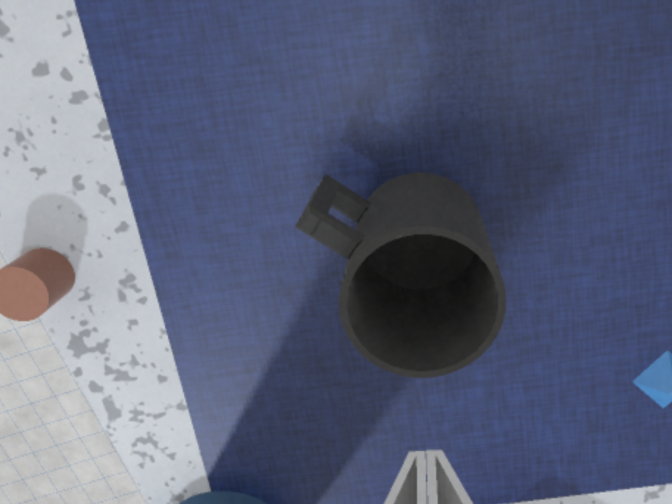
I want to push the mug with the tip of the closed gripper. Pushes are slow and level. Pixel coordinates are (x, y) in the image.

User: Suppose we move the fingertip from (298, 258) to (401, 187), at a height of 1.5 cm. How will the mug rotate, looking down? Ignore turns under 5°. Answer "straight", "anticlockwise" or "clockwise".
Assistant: clockwise
